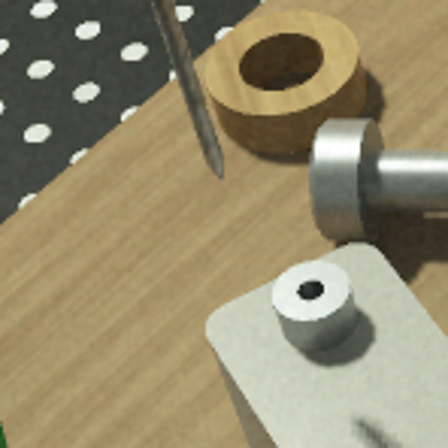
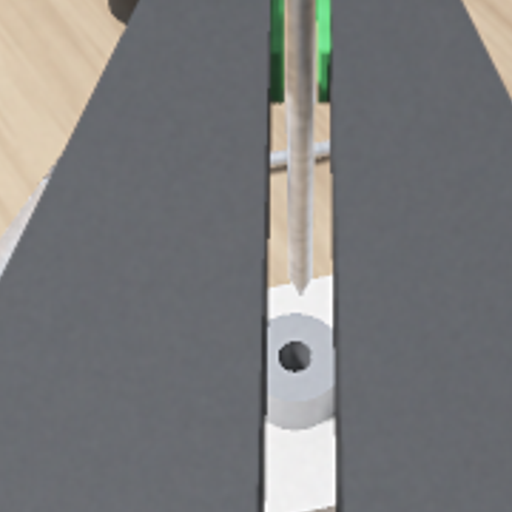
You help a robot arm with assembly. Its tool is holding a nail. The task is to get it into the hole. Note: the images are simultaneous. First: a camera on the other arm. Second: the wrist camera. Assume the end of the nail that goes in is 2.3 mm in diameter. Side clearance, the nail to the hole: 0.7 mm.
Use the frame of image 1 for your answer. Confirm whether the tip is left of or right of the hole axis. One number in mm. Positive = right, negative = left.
-7
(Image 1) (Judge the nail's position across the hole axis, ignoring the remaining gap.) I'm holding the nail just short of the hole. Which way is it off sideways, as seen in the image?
Left.
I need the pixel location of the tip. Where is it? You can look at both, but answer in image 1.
(221, 180)
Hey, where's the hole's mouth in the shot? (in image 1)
(310, 290)
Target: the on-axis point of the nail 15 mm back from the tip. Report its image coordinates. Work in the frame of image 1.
(189, 83)
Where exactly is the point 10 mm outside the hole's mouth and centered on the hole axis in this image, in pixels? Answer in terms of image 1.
(295, 236)
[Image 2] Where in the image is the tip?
(300, 294)
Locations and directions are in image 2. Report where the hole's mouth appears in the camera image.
(295, 356)
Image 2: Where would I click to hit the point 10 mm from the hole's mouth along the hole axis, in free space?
(294, 306)
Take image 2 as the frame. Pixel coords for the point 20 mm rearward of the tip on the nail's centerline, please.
(300, 163)
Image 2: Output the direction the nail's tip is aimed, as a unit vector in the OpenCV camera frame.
[0.00, 0.71, 0.70]
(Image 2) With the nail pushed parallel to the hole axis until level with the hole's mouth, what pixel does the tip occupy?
(300, 412)
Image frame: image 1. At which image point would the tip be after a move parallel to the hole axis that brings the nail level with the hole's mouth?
(264, 307)
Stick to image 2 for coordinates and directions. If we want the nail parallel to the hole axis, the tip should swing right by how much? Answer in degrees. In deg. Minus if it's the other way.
0
